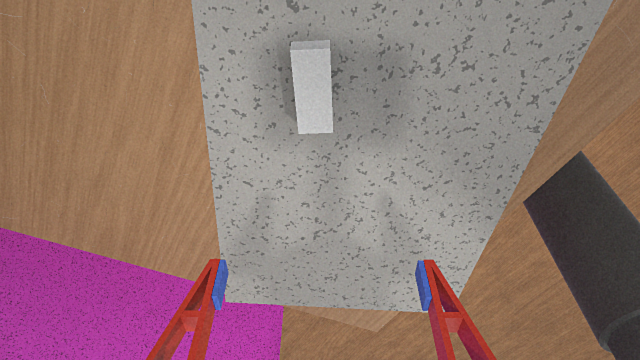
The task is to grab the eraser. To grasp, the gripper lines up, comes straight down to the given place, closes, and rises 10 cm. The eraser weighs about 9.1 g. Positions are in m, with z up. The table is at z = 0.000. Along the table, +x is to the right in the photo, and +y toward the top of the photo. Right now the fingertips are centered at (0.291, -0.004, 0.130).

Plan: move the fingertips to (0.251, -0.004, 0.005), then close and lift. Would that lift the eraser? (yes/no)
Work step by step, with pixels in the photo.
Open fingertips: (195, 82) and (304, 83)
Their height above the table: 0.005 m
Way in: a finger hits the eraser at (304, 82).
Answer: no

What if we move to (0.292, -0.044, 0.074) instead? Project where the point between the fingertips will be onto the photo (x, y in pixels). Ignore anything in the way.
(324, 223)

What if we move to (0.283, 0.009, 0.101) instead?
(301, 176)
